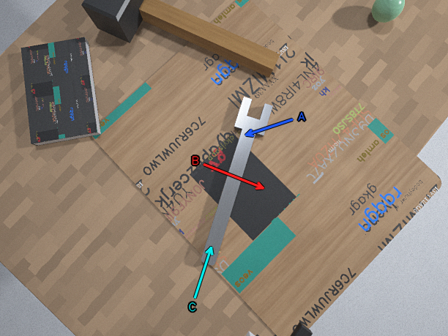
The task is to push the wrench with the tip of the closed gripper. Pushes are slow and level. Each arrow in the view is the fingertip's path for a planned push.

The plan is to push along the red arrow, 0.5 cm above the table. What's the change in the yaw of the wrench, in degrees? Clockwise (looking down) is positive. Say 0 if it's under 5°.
-24
